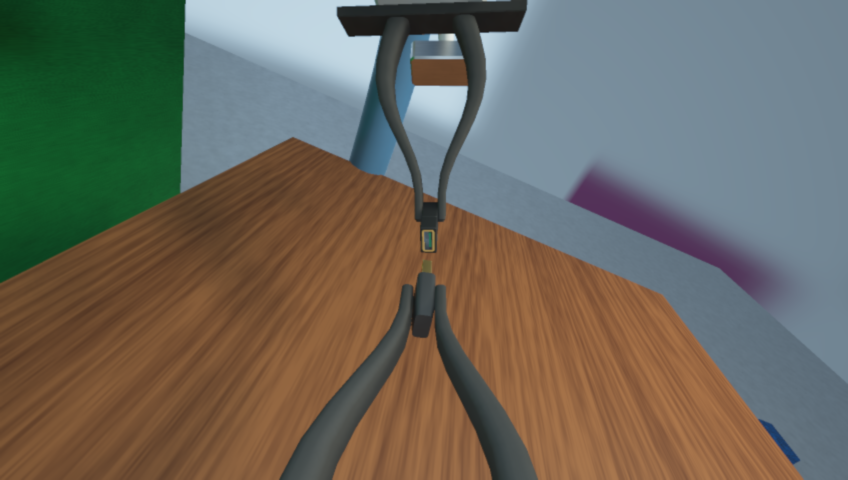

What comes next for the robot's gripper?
Swing the held connector's rear end 3° closer to the camera, pivoting on its tip. Roll it 10° counterclockwise, as seen from its rear end. Shift the held connector 3 mm closer to the camera. Then push it straight in.
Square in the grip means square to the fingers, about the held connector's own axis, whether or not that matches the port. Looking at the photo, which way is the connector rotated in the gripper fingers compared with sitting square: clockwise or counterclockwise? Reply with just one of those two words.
clockwise
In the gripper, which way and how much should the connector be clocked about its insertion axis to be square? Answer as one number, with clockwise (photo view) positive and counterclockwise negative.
-10°
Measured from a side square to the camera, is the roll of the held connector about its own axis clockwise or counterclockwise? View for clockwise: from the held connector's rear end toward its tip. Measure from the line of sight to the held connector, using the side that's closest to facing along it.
clockwise
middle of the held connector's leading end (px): (425, 268)
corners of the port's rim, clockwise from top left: (423, 231), (432, 231), (432, 249), (424, 249)
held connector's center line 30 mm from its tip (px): (422, 313)
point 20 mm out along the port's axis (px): (426, 261)
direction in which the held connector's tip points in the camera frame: [0.04, -0.58, 0.81]
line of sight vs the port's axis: 32°
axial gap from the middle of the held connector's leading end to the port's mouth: 22 mm
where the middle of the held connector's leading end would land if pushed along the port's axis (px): (427, 244)
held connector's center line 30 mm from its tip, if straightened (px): (421, 310)
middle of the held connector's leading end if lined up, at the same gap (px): (426, 264)
